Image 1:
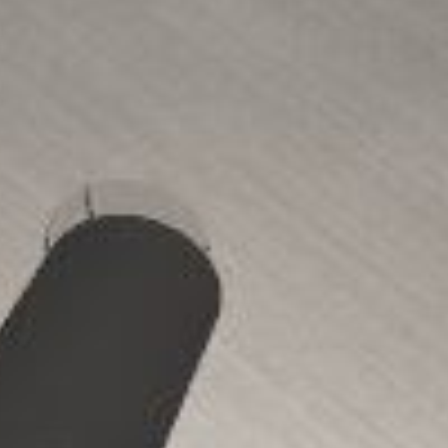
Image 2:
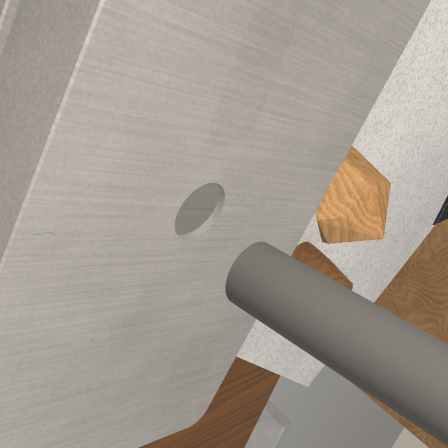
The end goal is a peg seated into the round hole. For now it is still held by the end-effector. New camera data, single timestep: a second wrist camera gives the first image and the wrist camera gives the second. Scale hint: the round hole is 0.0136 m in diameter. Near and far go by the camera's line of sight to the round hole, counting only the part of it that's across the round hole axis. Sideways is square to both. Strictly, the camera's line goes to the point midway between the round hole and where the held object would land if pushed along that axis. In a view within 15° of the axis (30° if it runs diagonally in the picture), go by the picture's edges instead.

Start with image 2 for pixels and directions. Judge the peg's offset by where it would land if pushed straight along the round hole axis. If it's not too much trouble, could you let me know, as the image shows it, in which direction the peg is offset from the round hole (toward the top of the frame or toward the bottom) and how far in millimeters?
Toward the bottom of the frame, 3 mm
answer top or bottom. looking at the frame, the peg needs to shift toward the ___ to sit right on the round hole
top
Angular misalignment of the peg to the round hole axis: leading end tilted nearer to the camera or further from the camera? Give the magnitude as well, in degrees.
Further, 7°
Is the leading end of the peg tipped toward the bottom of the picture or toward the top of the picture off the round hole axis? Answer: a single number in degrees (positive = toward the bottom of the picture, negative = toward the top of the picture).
+7
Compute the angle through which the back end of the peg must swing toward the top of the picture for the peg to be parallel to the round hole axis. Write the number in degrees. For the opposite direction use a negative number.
-7
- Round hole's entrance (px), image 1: [125, 250]
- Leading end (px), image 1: [129, 287]
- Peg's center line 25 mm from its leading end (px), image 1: [52, 434]
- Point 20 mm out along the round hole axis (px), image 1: [85, 312]
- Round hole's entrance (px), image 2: [200, 211]
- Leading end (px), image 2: [250, 273]
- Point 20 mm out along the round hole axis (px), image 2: [269, 266]
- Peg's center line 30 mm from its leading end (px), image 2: [382, 353]
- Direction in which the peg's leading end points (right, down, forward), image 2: [-0.71, -0.39, 0.59]
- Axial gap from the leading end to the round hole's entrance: 18 mm
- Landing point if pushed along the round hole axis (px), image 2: [190, 224]
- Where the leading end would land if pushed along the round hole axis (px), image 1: [160, 234]
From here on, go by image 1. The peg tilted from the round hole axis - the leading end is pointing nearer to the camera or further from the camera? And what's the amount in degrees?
Nearer, 9°
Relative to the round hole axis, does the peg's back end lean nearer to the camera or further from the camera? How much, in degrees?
Further, 9°
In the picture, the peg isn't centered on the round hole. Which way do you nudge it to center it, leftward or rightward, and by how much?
Leftward, 2 mm
